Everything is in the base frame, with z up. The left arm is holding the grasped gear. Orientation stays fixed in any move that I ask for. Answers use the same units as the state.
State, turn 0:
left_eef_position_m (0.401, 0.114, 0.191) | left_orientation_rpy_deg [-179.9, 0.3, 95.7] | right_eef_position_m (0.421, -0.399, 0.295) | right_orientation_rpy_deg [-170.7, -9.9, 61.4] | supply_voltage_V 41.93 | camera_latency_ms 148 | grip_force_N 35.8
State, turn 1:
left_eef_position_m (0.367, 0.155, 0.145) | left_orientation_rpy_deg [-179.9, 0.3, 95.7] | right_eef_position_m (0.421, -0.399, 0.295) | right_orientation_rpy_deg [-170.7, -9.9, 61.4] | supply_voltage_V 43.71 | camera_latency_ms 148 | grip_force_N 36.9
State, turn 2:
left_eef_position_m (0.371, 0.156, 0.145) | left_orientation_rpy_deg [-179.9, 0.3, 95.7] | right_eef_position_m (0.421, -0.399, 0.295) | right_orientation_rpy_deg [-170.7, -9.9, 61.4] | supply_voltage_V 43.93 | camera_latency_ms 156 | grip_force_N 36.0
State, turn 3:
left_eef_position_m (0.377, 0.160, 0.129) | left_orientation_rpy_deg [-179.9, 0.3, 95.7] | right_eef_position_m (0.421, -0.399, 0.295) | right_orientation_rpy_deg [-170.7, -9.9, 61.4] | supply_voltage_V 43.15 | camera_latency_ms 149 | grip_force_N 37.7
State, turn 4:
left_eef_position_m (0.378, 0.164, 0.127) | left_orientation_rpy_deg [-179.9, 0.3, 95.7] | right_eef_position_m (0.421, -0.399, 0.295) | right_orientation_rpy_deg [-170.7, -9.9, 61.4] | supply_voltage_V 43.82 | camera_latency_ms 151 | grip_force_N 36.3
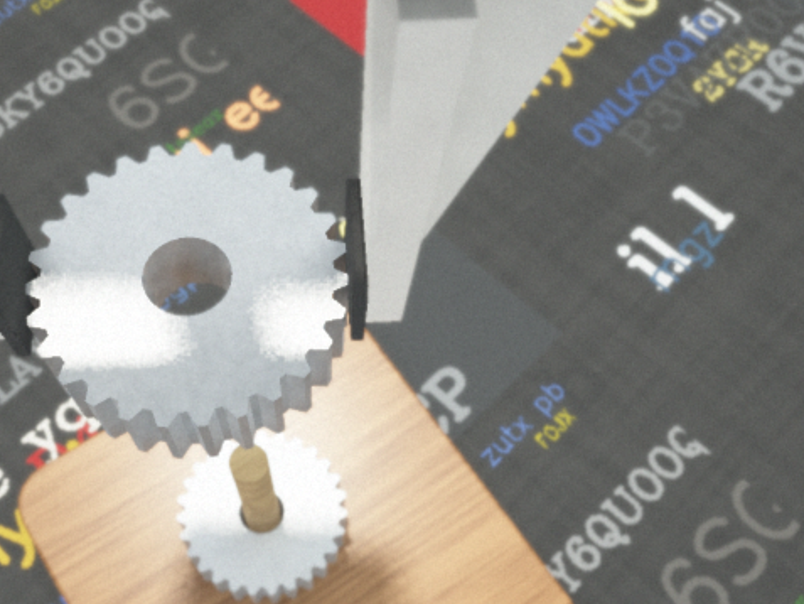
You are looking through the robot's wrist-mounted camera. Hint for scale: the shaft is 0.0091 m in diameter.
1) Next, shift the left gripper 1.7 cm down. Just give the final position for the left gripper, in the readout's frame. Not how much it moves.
(0.378, 0.164, 0.110)

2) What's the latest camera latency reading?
151 ms

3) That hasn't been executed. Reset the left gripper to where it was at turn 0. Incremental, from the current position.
(0.023, -0.050, 0.064)
